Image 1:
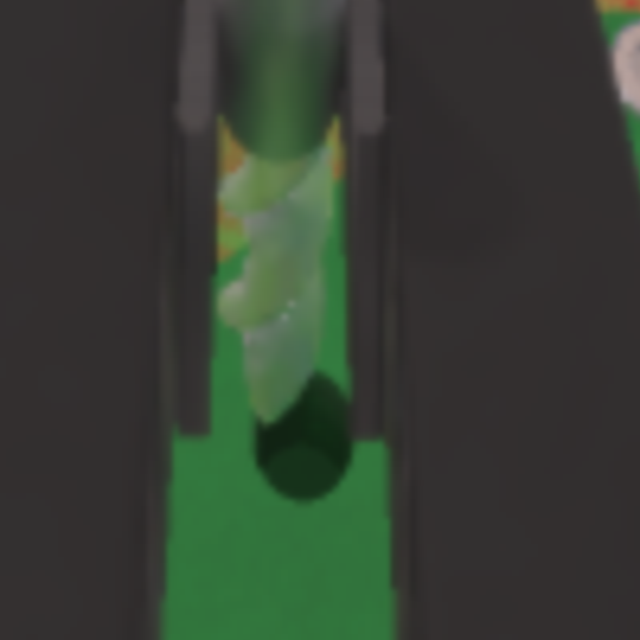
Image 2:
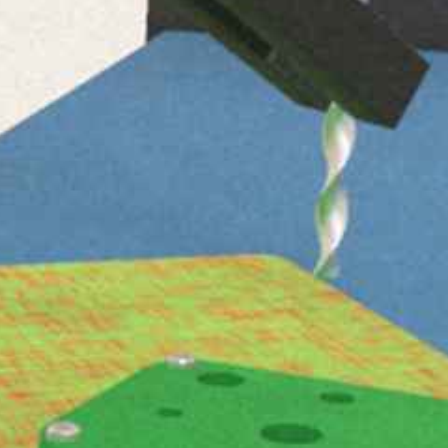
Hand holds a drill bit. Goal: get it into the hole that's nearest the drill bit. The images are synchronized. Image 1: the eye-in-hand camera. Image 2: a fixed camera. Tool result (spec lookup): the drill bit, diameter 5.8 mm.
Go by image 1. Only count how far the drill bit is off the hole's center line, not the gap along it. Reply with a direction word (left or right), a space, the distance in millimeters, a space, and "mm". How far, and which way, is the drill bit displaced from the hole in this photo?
left 2 mm

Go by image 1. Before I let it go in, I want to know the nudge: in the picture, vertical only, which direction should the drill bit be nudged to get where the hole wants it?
Up

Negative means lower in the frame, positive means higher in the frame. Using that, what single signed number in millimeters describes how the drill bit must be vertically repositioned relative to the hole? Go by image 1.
+2 mm

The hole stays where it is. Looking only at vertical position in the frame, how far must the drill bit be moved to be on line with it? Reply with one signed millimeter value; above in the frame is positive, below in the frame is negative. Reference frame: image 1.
+2 mm
